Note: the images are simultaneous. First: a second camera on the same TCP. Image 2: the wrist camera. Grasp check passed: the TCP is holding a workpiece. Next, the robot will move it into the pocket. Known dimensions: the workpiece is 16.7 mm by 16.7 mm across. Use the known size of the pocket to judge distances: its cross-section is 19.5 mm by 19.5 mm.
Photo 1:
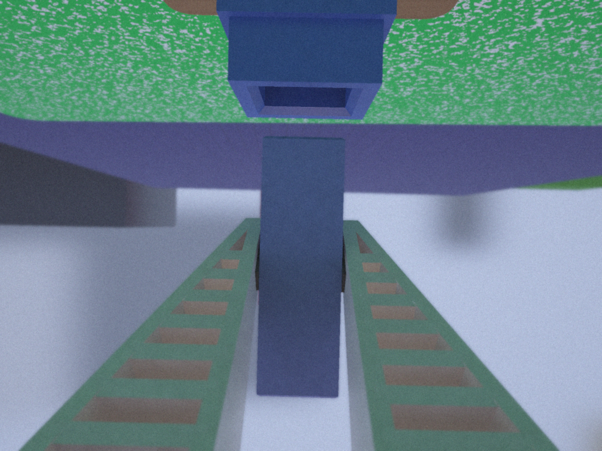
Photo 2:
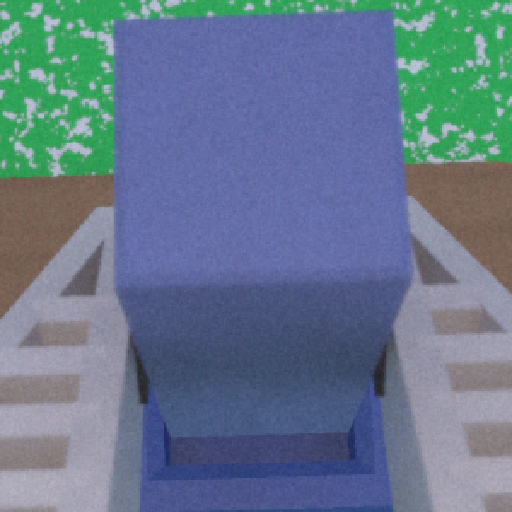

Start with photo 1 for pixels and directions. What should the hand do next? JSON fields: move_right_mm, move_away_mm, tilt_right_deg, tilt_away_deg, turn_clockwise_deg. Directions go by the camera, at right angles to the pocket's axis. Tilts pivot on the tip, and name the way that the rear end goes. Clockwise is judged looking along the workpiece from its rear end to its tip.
{"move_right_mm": 0.0, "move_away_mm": 0.4, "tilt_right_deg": 0, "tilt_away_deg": 0, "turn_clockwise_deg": 0}
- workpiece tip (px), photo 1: [304, 143]
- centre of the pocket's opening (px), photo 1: [304, 102]
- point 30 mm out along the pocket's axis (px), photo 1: [301, 238]
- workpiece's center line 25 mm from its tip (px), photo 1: [301, 257]
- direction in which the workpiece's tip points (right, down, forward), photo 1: [0.03, -1.00, -0.01]
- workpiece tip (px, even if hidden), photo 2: [256, 349]
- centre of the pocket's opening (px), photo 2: [256, 365]
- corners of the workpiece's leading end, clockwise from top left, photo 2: [174, 274], [333, 269], [341, 427], [176, 432]
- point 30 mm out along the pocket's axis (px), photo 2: [256, 287]
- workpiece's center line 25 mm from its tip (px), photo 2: [256, 276]
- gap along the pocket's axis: 9.0 mm
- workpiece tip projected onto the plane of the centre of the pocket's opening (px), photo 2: [256, 368]
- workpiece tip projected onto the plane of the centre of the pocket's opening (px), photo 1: [305, 102]
